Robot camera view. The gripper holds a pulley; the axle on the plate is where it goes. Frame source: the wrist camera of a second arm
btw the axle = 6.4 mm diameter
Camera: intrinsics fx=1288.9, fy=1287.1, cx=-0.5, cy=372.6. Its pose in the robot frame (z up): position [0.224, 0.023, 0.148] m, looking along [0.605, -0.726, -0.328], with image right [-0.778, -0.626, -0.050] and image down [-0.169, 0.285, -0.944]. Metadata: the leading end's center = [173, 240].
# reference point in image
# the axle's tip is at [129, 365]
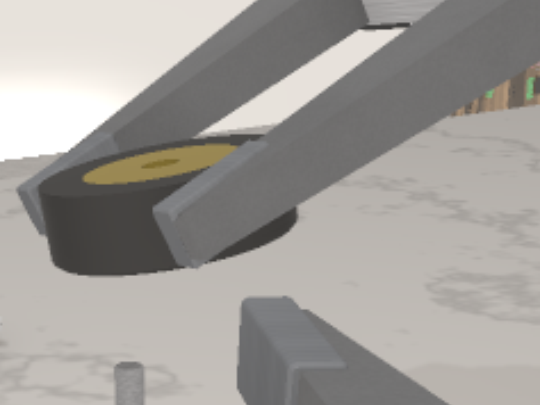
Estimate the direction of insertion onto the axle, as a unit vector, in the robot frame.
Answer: [0.00, 0.00, -1.00]

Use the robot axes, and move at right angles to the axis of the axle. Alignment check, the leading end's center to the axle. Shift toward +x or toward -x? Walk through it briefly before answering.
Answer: Move to the right ≈ -9.6 mm, along [-0.84, -0.54, 0.00]
Move away from the viewer ≈ -5.6 mm, along [0.54, -0.84, 0.00]
x: -9.6 × -0.84 + -5.6 × 0.54 = 5.0 mm
Answer: +x

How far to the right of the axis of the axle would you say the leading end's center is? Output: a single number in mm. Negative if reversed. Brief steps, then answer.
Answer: Leading end at [173, 240], axle at [129, 365]
Gap along the axis ≈ 25.6 mm
Pushed straight on, it lands at [174, 356]
Its miss has a component of 45.0 px to the right
Scale that way ≈ 4.7 px/mm
Offset = 45.0 / 4.7 = 9.6 mm
Answer: +9.6

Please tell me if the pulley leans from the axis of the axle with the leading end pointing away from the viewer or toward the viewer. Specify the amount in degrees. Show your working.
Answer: If it were straight, the pulley would be seen about 76° from end-on
It's seen about 77° from end-on
Its top leans 77 - 76 = 1° away from the viewer, so its leading end points toward the viewer
Answer: 1° toward

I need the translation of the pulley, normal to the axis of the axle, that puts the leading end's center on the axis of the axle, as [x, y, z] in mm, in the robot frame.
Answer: [5.0, 9.9, 0.0]

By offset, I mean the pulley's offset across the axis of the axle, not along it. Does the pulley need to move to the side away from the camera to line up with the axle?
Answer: No

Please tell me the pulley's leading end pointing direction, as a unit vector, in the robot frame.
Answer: [-0.13, -0.07, -0.99]

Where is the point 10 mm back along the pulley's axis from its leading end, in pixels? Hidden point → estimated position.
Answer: [165, 193]

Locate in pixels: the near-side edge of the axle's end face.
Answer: [128, 369]

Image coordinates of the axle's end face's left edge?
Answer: [116, 365]

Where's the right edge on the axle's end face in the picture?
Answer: [142, 365]

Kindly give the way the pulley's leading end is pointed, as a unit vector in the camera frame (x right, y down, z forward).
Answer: [0.20, 0.93, 0.30]
